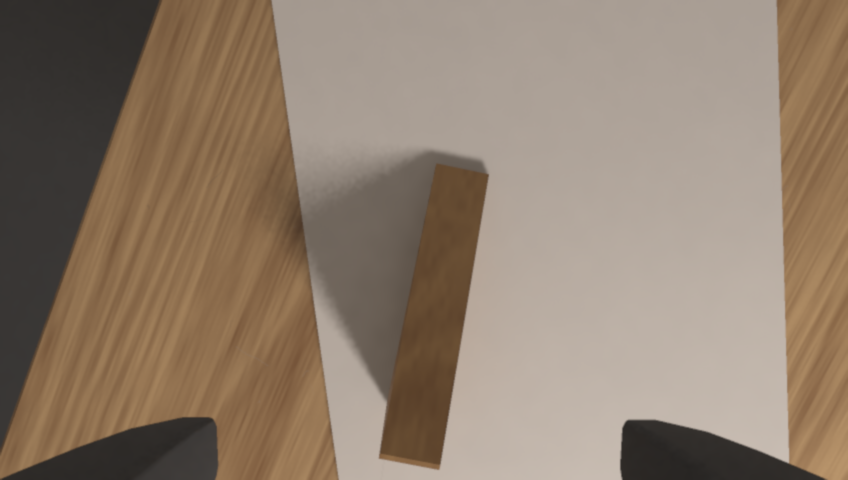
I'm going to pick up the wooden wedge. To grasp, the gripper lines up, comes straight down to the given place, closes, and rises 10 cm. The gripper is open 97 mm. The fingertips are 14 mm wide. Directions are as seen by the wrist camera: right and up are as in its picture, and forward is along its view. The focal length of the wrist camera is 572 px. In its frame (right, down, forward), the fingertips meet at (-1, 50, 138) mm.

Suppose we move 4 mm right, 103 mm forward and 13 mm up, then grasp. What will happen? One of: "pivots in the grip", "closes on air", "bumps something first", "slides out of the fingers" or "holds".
holds
